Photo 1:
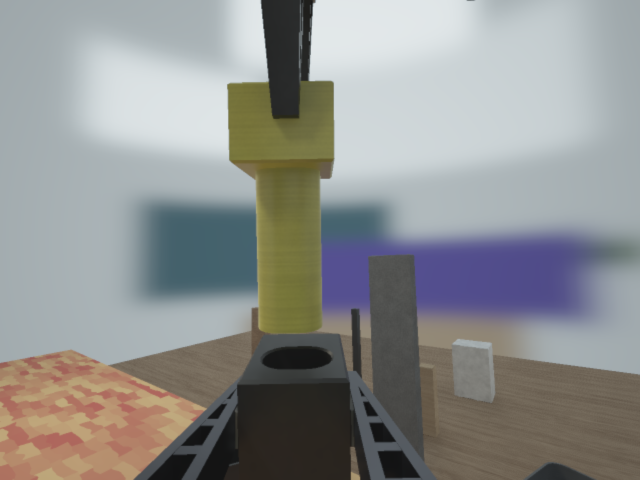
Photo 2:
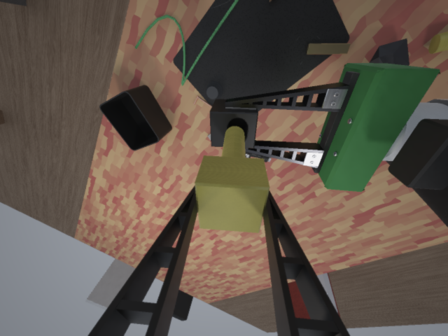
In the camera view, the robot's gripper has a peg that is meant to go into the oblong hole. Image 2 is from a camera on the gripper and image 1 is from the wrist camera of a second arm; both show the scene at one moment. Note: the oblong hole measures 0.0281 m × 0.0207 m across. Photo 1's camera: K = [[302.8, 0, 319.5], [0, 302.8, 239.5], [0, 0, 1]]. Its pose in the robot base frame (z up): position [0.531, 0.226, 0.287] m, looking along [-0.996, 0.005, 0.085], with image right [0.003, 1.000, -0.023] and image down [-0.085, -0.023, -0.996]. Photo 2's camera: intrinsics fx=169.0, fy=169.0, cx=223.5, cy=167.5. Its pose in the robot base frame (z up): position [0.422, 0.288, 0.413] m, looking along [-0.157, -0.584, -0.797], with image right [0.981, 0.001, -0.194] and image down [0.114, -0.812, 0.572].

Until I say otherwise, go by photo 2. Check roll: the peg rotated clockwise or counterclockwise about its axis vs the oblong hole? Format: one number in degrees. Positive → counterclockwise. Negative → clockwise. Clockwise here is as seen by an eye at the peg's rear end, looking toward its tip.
-1

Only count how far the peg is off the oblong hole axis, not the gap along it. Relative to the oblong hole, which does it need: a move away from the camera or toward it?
toward

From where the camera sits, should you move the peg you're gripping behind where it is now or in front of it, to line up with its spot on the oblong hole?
In front

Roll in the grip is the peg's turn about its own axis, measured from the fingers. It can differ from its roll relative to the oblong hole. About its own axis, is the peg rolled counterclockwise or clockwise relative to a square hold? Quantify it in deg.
0°

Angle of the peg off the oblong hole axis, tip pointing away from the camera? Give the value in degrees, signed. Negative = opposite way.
0
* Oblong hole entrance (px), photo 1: (297,356)
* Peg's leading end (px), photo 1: (290,325)
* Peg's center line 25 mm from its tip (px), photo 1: (289,265)
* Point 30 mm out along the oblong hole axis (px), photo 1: (295,283)
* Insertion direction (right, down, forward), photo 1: [0.01, 1.00, 0.03]
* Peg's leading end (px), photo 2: (234,138)
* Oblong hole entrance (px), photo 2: (237,131)
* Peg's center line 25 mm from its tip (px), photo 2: (233,151)
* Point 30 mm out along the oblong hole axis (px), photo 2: (237,145)
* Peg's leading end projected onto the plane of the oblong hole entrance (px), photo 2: (234,133)
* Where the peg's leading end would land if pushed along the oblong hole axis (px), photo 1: (291,354)
